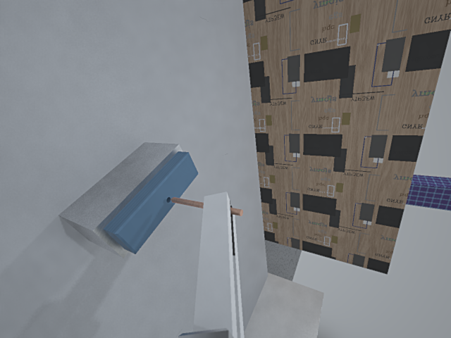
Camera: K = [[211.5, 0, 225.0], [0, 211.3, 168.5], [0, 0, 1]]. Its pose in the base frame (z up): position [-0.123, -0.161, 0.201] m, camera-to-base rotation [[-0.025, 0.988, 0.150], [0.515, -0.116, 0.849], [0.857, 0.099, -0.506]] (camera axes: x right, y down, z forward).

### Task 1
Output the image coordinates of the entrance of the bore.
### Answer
[168, 199]
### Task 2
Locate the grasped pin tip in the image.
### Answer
[171, 199]
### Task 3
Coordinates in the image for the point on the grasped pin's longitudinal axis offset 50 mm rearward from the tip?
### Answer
[221, 209]
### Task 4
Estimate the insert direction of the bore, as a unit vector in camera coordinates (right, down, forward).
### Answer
[-0.86, -0.10, 0.51]
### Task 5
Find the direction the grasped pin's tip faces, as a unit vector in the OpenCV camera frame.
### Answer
[-0.85, -0.06, 0.52]
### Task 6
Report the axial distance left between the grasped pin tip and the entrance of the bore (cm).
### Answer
0.91 cm
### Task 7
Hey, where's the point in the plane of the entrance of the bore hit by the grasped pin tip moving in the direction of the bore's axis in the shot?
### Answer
[163, 197]
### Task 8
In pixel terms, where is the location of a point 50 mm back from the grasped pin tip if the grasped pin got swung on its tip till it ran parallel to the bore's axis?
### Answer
[222, 211]
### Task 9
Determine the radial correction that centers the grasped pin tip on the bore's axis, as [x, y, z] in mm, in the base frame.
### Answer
[3.5, 5.8, 0.0]
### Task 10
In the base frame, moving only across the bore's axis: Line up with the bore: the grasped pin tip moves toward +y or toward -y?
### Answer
+y
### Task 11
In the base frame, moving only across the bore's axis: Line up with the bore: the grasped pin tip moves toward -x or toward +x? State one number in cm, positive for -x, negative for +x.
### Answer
-0.35
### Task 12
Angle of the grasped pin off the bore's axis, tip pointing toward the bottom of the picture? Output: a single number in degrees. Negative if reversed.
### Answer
2
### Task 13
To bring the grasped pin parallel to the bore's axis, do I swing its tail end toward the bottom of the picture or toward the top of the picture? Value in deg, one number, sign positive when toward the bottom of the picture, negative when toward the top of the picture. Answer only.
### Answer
2
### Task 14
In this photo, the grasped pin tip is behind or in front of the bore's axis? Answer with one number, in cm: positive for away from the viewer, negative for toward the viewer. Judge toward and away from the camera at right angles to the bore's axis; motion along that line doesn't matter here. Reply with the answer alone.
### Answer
-0.67
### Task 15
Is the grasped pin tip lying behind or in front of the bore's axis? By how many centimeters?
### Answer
In front, 0.67 cm
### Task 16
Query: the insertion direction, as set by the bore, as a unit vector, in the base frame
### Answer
[0.00, 0.00, -1.00]
